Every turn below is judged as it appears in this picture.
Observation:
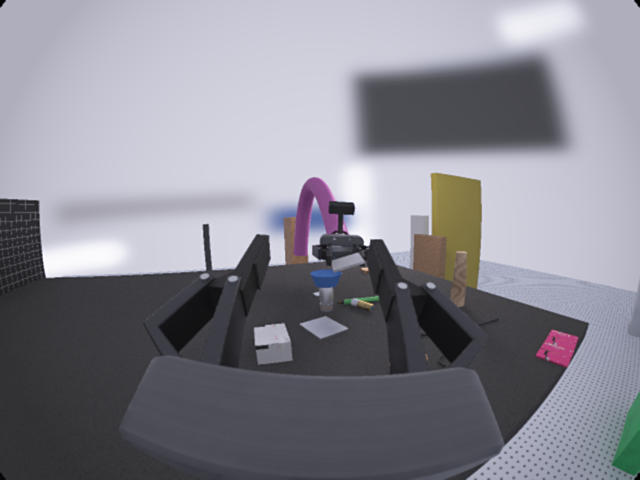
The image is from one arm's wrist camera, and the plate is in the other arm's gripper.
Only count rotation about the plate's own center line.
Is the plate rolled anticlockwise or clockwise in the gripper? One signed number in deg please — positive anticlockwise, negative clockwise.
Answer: 18
